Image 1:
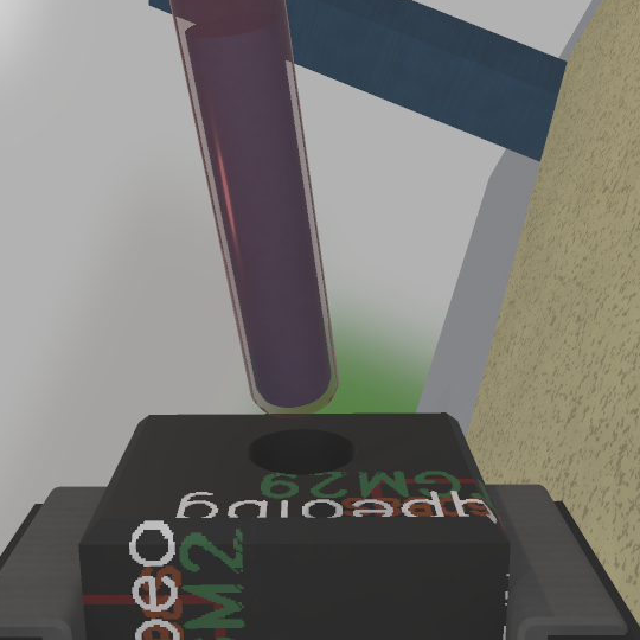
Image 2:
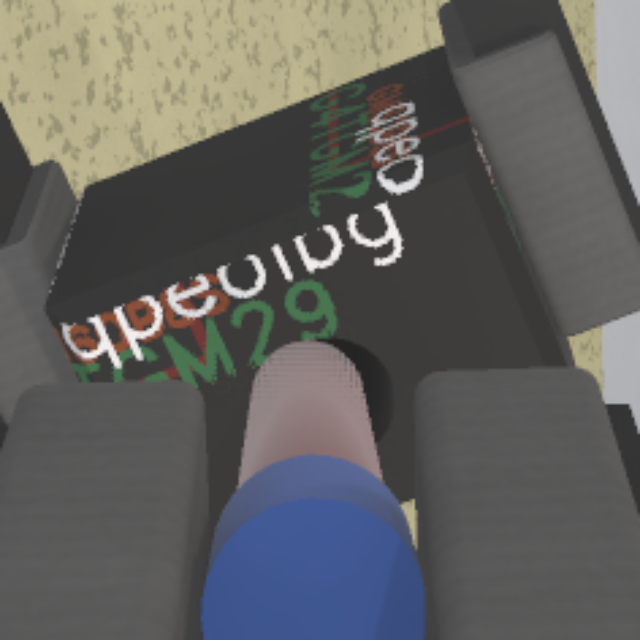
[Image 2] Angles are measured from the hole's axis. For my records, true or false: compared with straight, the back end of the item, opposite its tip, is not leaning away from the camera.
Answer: True
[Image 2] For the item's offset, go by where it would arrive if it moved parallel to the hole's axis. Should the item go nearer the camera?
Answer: No
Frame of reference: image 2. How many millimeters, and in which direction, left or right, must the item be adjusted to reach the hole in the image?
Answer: 1.5 mm, right
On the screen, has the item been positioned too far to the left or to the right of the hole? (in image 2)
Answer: It has been positioned too far to the left.
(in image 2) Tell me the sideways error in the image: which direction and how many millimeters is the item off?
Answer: Left, 1.5 mm
